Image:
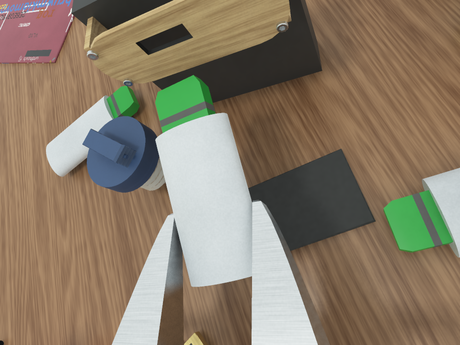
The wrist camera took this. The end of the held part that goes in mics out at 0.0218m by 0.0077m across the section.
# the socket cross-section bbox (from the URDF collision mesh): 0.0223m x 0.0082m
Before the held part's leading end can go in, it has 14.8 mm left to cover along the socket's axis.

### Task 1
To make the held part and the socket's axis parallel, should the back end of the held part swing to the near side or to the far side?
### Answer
Near side
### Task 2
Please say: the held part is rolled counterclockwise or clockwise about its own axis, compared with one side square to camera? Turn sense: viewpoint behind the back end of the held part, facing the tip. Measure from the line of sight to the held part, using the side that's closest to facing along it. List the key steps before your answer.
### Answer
Across its tip, its midline runs from [162, 93] to [197, 77]
Square to the camera, that would run from [158, 90] to [199, 80]
So it's rolled about 27° counterclockwise
Answer: Counterclockwise
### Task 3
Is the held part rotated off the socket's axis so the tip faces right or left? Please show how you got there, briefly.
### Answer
Tip at [179, 85]
50 mm back along its center line: [209, 201]
If it were straight, that would be at [178, 202]
The difference has a component of 33.0 px right
At about 2.63 px/mm, that's 33.0 / 2.63 = 12.5 mm
Its back end leans asin(12.5 / 50) = 14° that way, so its tip points left
Answer: Left
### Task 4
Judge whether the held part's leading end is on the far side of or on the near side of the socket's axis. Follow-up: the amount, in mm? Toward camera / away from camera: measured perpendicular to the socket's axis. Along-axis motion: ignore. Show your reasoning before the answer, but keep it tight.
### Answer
Tip at [179, 85], socket at [164, 40]
Gap along the axis ≈ 14.8 mm
Pushed straight in, it lands at [179, 56]
Its miss has a component of 14.9 px to the far side
Scale that way ≈ 1.66 px/mm
Offset = 14.9 / 1.66 = 9.0 mm
Answer: Far side, 9.0 mm
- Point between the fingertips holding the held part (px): [214, 208]
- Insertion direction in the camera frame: [-0.05, -0.94, 0.33]
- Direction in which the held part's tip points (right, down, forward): [-0.26, -0.96, 0.13]
